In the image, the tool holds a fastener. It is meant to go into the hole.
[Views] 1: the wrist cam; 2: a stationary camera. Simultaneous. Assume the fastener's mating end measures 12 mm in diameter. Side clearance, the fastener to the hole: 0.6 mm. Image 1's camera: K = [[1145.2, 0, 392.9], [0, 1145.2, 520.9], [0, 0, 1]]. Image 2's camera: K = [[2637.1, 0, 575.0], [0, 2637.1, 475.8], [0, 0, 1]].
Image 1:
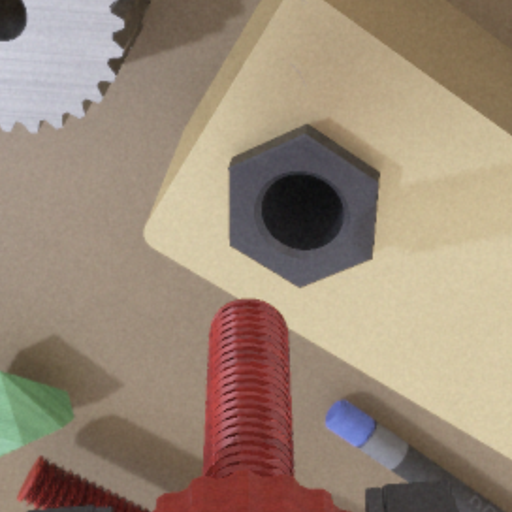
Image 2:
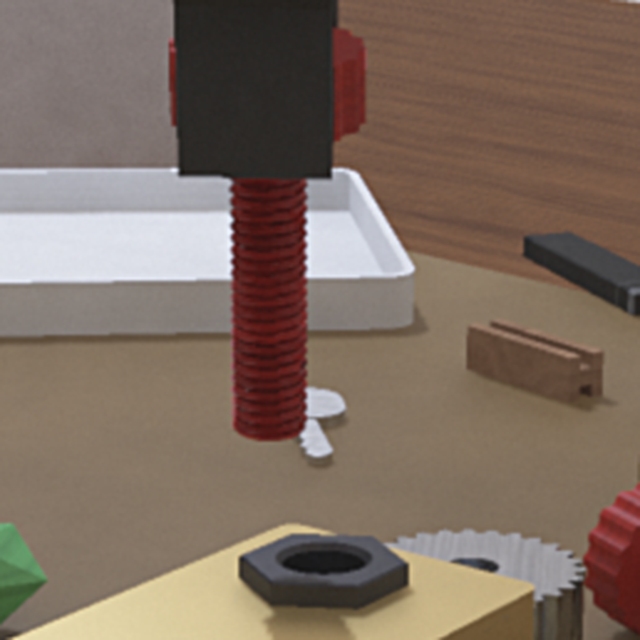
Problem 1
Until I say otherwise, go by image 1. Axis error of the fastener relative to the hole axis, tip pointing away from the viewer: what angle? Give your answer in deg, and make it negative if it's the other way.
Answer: 2
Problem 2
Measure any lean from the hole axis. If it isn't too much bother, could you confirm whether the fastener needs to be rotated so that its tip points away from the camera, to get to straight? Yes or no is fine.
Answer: No
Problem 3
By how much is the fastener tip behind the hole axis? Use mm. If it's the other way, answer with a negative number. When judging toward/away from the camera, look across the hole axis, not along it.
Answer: 10
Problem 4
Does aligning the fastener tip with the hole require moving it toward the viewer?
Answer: Yes
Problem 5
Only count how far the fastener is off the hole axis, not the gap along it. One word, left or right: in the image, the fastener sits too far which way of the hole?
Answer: left
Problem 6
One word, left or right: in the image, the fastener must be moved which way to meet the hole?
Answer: right
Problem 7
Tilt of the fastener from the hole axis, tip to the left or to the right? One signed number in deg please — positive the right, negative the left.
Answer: -7
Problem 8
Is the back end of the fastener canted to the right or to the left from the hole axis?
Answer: Right
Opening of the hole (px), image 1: [302, 216]
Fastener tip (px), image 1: [249, 330]
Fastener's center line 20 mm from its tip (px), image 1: [248, 410]
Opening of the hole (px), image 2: [324, 558]
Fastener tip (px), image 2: [269, 427]
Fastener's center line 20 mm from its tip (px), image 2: [269, 307]
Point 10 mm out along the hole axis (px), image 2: [324, 497]
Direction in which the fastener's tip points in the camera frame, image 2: [-0.04, 0.90, 0.43]
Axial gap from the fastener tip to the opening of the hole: 19 mm
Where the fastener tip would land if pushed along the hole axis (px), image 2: [270, 543]
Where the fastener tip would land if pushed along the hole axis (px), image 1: [264, 264]
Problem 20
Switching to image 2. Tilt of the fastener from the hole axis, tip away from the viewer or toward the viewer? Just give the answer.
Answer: Away
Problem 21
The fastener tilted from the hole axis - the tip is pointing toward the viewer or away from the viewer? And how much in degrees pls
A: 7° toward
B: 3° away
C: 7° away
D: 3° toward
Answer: C
